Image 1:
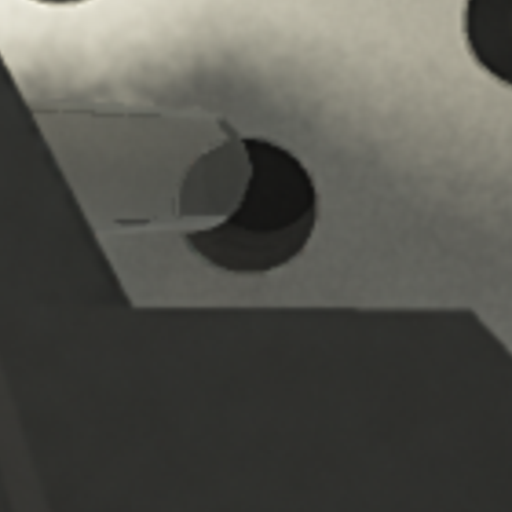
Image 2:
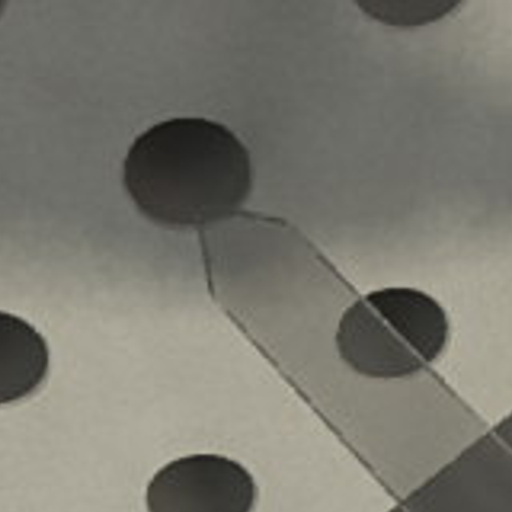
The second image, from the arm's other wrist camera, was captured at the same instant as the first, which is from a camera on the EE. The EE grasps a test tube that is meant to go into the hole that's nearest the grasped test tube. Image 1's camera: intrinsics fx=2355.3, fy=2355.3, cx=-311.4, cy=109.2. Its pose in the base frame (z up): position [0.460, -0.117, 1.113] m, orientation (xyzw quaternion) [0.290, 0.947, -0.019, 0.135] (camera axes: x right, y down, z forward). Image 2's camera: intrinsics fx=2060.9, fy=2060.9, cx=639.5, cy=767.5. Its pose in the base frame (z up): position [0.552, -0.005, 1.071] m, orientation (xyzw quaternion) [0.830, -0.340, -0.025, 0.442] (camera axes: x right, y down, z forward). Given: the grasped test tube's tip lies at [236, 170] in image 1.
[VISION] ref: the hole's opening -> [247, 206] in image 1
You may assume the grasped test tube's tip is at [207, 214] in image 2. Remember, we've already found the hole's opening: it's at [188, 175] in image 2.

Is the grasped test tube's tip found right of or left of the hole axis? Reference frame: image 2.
right
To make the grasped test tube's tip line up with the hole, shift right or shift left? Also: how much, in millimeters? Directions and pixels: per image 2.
left, 1.1 mm
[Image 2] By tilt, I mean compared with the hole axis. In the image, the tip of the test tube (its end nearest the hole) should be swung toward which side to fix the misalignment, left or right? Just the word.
right
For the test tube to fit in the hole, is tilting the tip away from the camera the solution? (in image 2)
Yes
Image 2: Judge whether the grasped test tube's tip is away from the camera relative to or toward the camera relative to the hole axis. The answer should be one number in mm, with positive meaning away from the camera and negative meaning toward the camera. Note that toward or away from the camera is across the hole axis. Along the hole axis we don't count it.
3.5
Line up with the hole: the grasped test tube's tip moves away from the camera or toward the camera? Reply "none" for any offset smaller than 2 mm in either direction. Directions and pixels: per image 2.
toward
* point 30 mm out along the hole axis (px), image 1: [233, 236]
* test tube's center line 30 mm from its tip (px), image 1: [89, 168]
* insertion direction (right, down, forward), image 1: [0.27, -0.04, 0.96]
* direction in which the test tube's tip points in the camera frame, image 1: [0.59, 0.03, 0.80]
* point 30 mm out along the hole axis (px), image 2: [228, 360]
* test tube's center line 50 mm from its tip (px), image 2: [477, 501]
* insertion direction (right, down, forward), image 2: [-0.26, -0.75, 0.61]
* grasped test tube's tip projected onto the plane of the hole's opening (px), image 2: [205, 202]
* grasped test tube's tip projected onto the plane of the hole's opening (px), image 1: [237, 168]
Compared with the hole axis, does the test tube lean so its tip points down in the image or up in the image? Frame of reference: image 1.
down
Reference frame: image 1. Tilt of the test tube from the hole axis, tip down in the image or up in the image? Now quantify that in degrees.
down, 4 degrees
